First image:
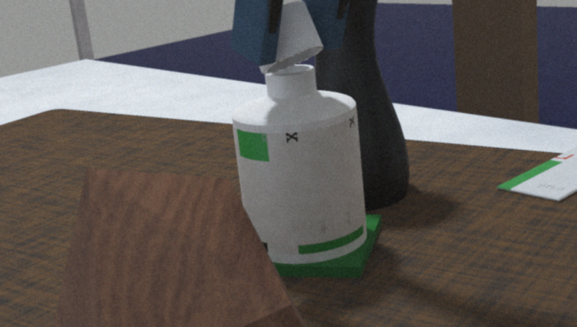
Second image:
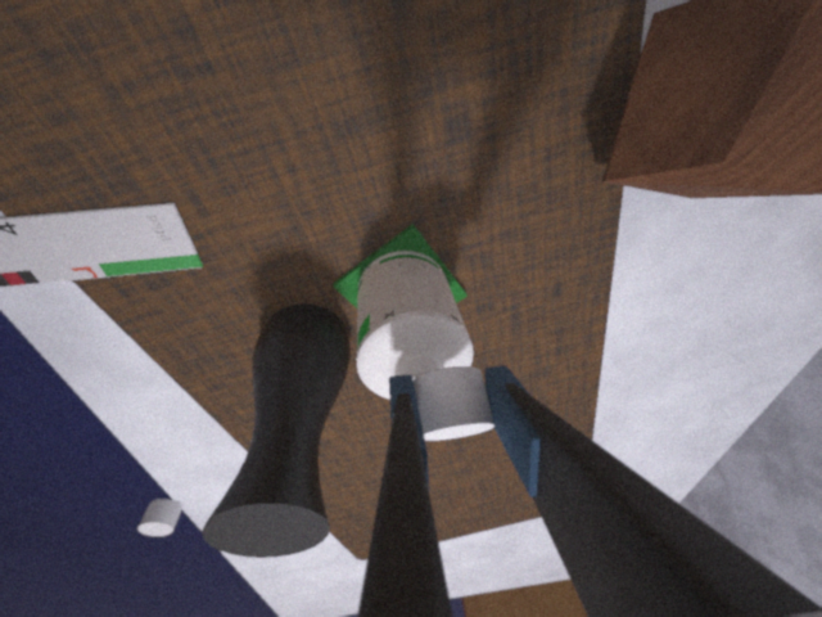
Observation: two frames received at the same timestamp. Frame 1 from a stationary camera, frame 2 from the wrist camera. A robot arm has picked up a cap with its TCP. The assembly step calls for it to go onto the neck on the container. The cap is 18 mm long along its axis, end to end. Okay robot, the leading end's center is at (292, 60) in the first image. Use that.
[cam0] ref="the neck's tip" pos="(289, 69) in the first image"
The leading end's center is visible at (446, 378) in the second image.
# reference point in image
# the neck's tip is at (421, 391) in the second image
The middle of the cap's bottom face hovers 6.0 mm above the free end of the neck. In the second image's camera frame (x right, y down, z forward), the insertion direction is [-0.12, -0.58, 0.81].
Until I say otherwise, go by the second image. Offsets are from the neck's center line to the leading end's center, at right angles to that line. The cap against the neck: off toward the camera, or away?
toward the camera

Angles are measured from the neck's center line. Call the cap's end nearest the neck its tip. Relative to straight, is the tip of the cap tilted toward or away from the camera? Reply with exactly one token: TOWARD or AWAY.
TOWARD

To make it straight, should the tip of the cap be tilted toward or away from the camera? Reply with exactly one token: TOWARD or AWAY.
AWAY
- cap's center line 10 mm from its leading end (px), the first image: (282, 36)
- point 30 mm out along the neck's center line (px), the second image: (434, 464)
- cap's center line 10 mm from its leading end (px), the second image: (451, 406)
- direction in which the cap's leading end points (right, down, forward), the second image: [-0.14, -0.86, 0.48]
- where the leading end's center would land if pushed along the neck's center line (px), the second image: (442, 366)
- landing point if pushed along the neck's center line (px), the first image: (294, 76)

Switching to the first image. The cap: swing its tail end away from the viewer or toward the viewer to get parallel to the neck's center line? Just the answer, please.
toward

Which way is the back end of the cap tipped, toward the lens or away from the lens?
Away from the lens
